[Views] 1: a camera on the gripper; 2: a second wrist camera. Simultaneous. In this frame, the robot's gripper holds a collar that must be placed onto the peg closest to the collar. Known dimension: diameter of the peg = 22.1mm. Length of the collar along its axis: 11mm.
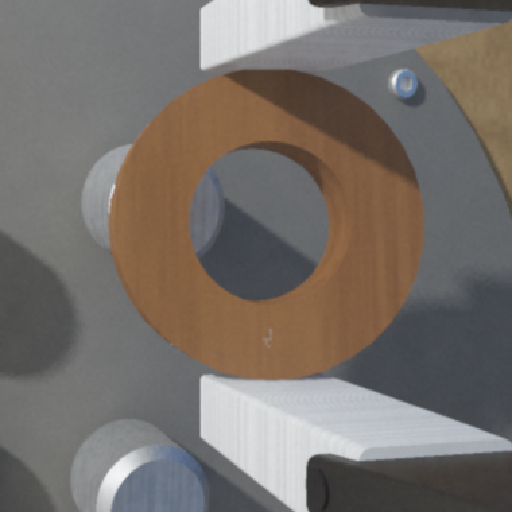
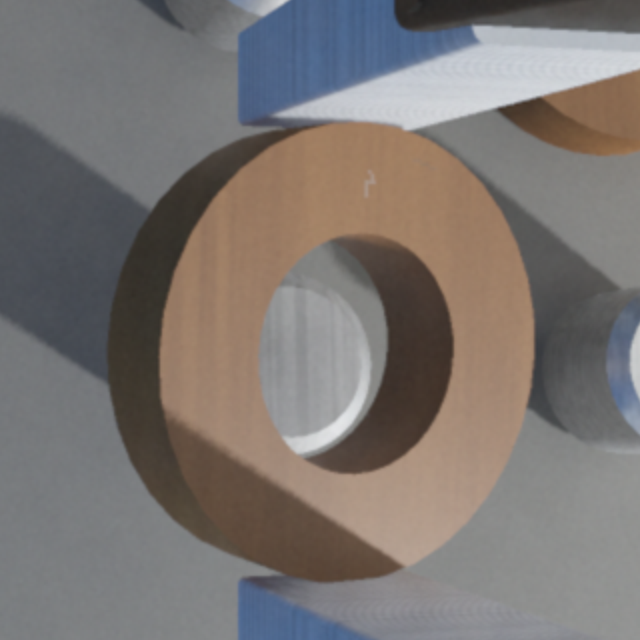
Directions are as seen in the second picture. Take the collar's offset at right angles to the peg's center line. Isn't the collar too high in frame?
Yes
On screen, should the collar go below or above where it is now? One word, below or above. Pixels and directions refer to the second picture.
below
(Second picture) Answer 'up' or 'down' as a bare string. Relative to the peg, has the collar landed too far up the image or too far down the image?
up
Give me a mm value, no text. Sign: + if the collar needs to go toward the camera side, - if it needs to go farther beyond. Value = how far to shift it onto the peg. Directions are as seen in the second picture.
-6
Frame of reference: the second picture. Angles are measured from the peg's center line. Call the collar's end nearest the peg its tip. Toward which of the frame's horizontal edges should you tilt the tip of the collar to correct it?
Toward the bottom edge
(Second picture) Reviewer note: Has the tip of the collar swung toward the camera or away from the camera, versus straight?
The tip has swung 14° toward the camera.
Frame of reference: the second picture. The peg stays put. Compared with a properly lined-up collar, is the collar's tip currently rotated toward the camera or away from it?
The tip is rotated 14° toward the camera.
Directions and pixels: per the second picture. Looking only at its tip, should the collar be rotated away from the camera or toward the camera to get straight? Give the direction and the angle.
Away from the camera, 14°
